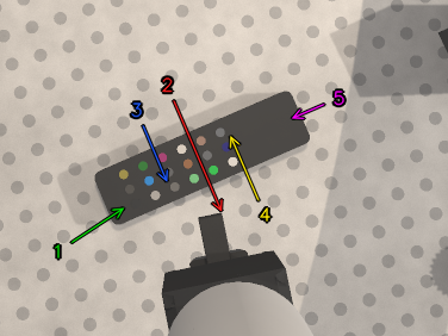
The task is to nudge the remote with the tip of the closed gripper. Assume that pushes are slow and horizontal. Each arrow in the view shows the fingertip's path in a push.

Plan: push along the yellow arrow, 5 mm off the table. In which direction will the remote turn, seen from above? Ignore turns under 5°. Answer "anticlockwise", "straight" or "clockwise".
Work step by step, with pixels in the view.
The push goes from (258, 200) to (231, 137).
In the view, it goes mostly up.
The center of mass is at (202, 156).
The push's line passes right of the center of mass.
Pushing up, right of the center of mass, turns it counterclockwise.
Answer: anticlockwise
